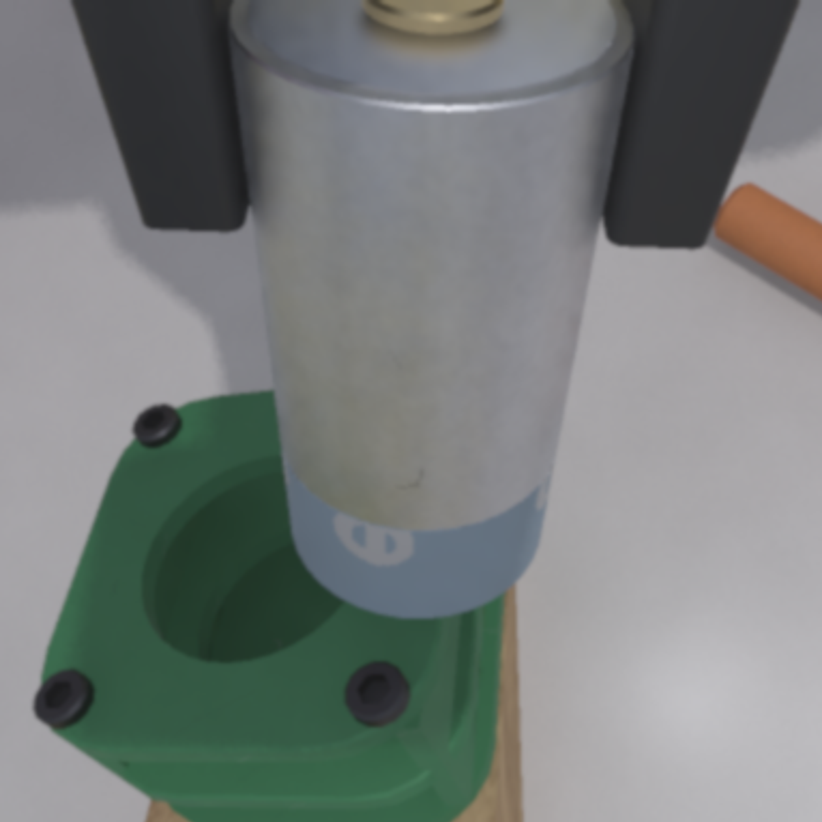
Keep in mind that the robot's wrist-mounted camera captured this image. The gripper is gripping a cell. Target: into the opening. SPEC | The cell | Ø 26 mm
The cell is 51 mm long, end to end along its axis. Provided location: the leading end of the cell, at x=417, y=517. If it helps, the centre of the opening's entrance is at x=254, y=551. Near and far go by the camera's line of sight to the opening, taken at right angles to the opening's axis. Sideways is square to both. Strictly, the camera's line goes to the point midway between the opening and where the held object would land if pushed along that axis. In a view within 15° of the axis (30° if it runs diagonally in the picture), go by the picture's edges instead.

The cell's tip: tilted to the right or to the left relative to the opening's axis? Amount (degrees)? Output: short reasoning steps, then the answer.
Tip at x=417, y=517
30 mm back along its center line: x=424, y=274
If it were straight, that would be at x=319, y=302
The difference has a component of 105.0 px to the right
At about 12.4 px/mm, that's 105.0 / 12.4 = 8.5 mm
Its rear end leans asin(8.5 / 30) = 16° that way, so its tip points to the left
Answer: 16 degrees left
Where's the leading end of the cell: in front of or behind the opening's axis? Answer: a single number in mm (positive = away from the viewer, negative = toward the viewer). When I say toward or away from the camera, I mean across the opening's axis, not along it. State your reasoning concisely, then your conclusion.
Tip at x=417, y=517, opening at x=254, y=551
Gap along the axis ≈ 4.9 mm
Pushed straight in, it lands at x=428, y=542
Its miss has a component of 81.4 px toward the viewer
Scale that way ≈ 6.96 px/mm
Offset = 81.4 / 6.96 = 11.7 mm
Answer: -11.7
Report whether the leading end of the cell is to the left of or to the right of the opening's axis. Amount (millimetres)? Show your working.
Tip at x=417, y=517, opening at x=254, y=551
Gap along the axis ≈ 4.9 mm
Pushed straight in, it lands at x=428, y=542
Its miss has a component of 153.7 px to the right
Scale that way ≈ 9.02 px/mm
Offset = 153.7 / 9.02 = 17.0 mm
Answer: 17.0 mm right
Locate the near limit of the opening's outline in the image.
x=300, y=640
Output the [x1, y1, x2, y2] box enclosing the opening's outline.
[141, 455, 371, 662]
